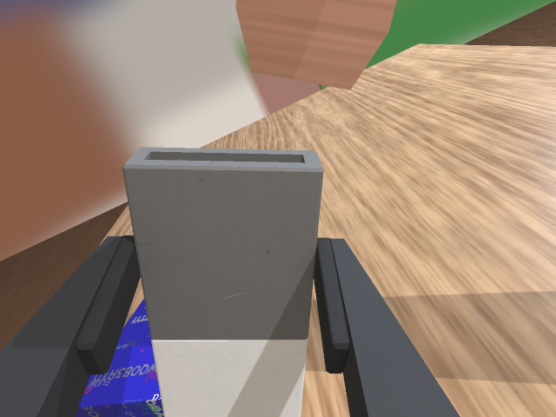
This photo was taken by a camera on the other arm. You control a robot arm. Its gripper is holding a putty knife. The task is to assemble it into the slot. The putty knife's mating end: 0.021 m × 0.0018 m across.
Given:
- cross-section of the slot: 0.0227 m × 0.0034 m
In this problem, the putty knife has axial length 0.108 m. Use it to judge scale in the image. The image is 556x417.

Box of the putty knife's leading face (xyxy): [251, 71, 350, 90]
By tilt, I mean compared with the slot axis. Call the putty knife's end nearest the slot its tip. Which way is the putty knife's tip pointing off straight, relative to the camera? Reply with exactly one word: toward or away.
toward
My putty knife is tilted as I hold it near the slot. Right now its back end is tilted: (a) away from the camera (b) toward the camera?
a
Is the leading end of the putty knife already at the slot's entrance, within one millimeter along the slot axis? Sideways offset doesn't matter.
No
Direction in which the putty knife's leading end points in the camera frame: [-0.15, 0.89, 0.42]
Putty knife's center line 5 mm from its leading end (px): (307, 43)
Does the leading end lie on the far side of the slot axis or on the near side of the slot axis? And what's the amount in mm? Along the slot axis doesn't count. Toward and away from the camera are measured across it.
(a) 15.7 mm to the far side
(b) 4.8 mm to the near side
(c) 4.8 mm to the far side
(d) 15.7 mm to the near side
c
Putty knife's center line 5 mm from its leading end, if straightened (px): (302, 43)
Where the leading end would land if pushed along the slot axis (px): (296, 148)
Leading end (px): (300, 80)
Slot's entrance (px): (226, 157)
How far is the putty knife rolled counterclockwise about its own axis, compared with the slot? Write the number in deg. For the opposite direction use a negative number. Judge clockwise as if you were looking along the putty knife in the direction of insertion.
-14
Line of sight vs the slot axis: 70 deg
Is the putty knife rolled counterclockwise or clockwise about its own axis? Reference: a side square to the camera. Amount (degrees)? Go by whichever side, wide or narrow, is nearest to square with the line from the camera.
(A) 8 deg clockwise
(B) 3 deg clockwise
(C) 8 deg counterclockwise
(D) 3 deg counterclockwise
A
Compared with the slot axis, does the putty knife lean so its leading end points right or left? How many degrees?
7 deg left
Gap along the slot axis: 10.2 mm
